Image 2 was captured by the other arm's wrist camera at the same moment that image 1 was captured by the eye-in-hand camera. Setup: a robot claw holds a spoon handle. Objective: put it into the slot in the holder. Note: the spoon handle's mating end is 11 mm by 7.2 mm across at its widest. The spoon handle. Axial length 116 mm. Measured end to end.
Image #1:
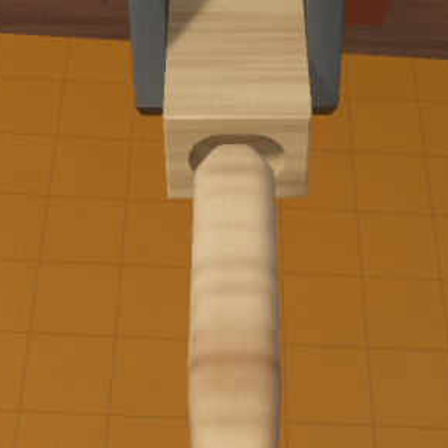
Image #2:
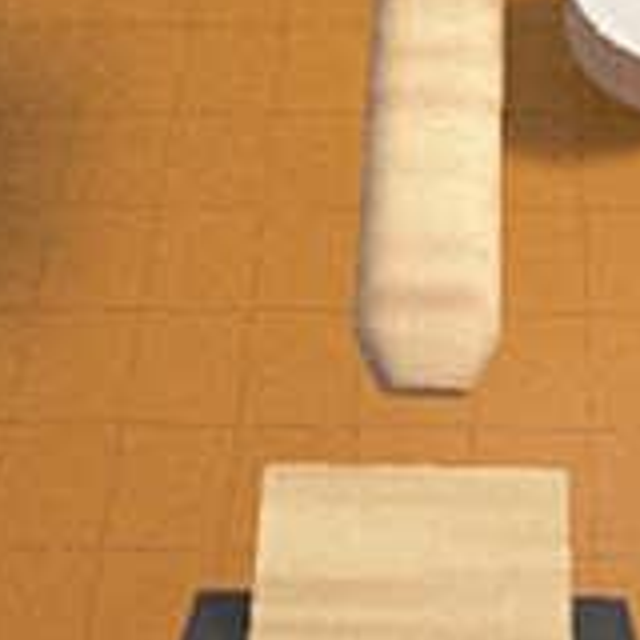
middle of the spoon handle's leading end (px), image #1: (234, 155)
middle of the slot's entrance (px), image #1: (237, 159)
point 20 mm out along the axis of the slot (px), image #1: (238, 265)
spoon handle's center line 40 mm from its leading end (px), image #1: (234, 406)
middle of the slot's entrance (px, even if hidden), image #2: (415, 479)
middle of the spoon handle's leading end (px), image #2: (424, 392)
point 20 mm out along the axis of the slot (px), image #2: (423, 224)
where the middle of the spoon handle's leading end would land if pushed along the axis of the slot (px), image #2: (422, 469)
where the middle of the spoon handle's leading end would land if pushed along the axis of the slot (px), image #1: (234, 128)
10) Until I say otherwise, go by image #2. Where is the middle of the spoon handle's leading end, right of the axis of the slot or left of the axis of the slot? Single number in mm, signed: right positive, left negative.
0.5
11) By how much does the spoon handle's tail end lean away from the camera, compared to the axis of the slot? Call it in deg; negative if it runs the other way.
1
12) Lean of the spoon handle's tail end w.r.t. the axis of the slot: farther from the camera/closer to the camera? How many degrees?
farther, 1°
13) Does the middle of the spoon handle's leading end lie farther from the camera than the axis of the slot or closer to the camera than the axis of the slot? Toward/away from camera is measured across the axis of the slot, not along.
closer
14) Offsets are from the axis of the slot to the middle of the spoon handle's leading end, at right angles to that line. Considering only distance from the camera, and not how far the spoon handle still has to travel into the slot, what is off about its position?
It is too close to the camera
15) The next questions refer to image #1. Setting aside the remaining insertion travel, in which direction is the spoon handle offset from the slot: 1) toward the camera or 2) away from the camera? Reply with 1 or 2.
1
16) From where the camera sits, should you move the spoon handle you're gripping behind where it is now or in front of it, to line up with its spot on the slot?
Behind
